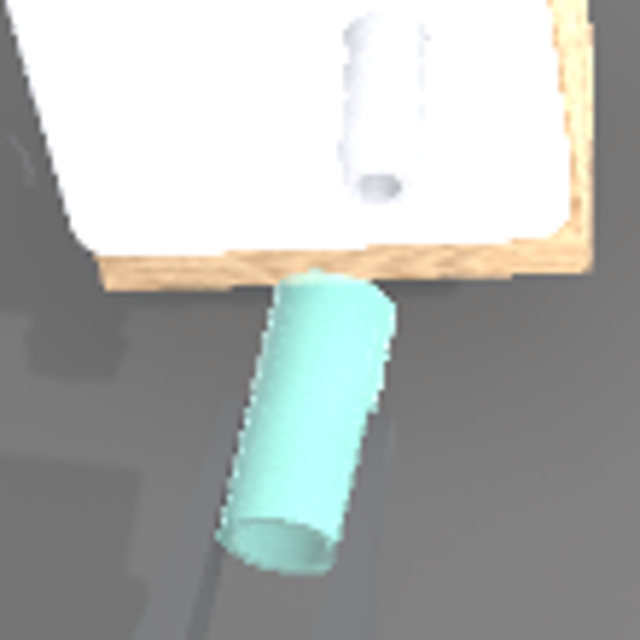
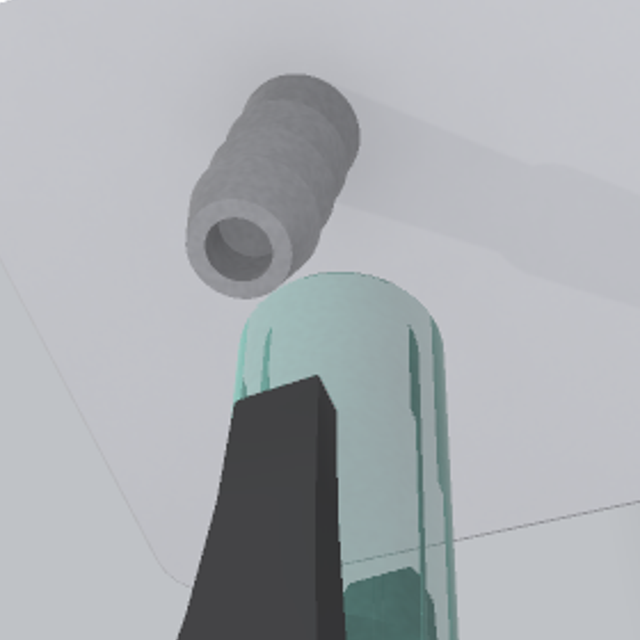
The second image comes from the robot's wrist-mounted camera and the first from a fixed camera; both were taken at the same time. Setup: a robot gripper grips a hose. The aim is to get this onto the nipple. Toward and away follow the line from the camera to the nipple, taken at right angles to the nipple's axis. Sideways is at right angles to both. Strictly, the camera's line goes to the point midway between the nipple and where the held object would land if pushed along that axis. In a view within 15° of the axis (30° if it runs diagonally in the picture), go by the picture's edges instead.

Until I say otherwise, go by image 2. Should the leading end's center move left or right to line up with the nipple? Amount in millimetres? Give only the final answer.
12 mm left
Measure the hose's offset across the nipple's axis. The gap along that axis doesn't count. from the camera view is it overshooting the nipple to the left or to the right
to the right
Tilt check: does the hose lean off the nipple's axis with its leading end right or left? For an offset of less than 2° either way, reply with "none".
left
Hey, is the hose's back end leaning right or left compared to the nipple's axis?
right
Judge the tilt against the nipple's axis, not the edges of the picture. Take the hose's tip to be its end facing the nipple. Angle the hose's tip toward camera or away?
away
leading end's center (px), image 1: (336, 301)
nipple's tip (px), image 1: (379, 186)
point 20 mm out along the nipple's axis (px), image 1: (373, 302)
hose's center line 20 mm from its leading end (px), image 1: (307, 427)
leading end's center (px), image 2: (341, 356)
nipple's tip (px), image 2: (238, 249)
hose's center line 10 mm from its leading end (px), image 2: (339, 433)
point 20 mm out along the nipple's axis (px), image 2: (179, 361)
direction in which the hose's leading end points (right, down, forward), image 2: [0.01, -0.67, 0.75]
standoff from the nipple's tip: 12 mm
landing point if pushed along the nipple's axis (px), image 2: (366, 287)
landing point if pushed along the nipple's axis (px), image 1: (340, 230)
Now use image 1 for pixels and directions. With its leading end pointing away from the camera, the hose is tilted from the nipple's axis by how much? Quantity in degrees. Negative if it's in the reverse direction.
-7.8
